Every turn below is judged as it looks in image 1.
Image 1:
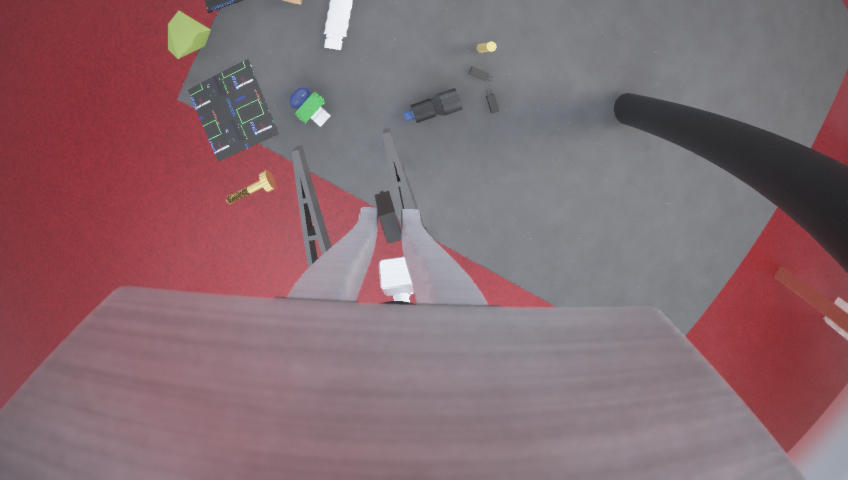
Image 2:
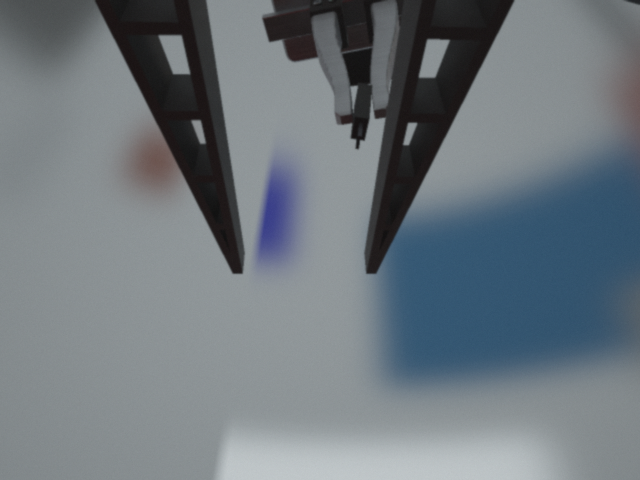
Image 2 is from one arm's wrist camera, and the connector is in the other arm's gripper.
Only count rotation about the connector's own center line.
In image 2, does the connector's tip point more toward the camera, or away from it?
toward
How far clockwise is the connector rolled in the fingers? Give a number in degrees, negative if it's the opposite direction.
-18.1
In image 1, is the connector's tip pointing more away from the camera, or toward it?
away
